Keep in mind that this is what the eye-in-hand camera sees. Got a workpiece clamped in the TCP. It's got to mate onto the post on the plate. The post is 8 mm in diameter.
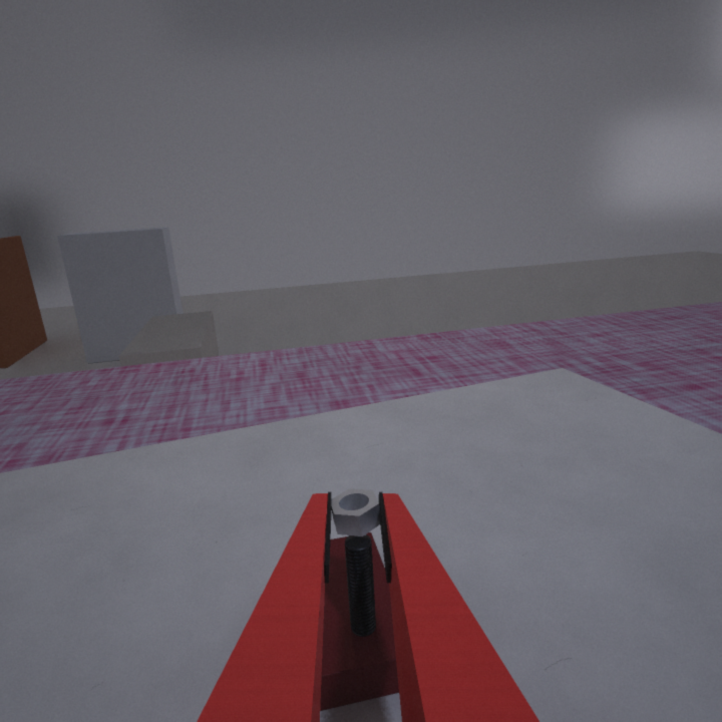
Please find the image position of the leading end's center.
[357, 522]
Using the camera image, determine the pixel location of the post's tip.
[357, 540]
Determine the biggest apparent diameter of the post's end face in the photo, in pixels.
27 px
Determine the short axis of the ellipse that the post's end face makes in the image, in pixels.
17 px
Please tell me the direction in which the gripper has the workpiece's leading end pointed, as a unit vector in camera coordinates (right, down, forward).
[0.14, 0.95, 0.30]
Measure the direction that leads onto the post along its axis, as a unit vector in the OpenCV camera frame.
[0.06, 0.95, 0.32]
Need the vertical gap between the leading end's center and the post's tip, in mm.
5.4 mm
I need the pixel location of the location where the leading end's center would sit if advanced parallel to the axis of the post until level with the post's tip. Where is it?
[358, 538]
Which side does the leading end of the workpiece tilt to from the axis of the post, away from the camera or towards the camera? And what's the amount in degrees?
Towards, 1°
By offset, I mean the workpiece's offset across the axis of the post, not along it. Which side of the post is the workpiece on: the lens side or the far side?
the far side
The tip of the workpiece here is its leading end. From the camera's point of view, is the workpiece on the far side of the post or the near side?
The far side
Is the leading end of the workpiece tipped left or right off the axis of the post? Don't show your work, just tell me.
Right
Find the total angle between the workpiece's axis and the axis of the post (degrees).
5°
